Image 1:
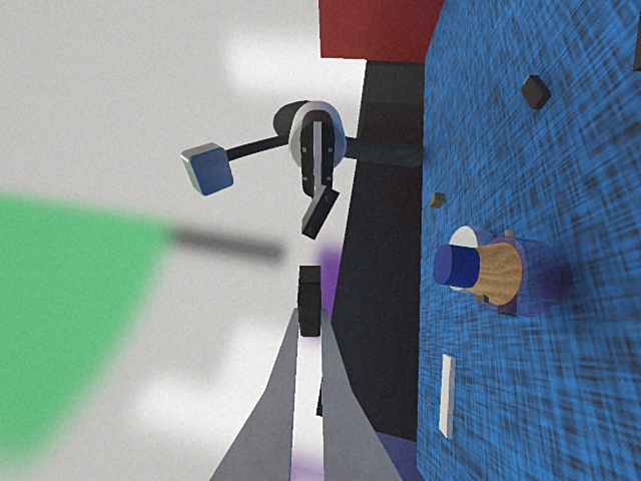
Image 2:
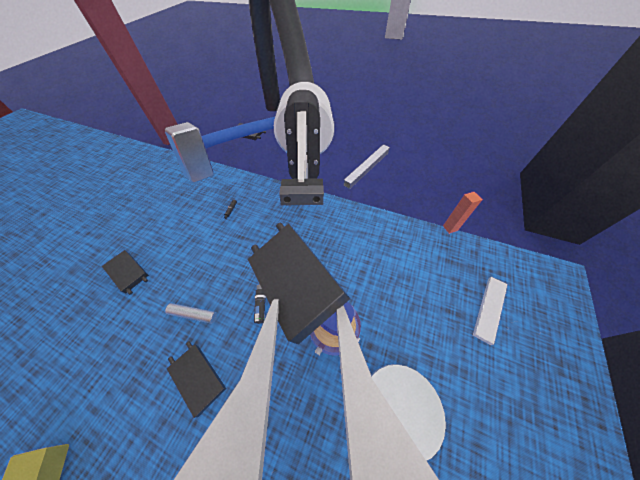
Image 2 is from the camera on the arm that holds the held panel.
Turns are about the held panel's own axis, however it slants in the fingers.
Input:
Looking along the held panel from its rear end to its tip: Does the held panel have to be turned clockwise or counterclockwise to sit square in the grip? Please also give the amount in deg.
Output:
Clockwise, 29.4°

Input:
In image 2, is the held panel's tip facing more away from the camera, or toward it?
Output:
Away
